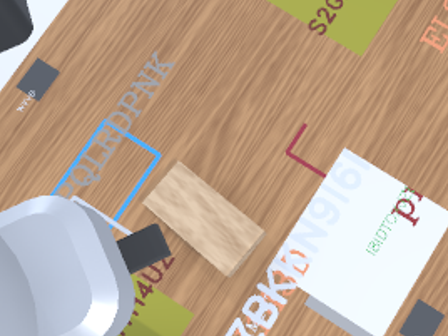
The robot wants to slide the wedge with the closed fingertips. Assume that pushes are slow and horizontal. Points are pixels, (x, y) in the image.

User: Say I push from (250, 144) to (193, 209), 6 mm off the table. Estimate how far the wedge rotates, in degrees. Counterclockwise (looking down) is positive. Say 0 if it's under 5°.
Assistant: 37
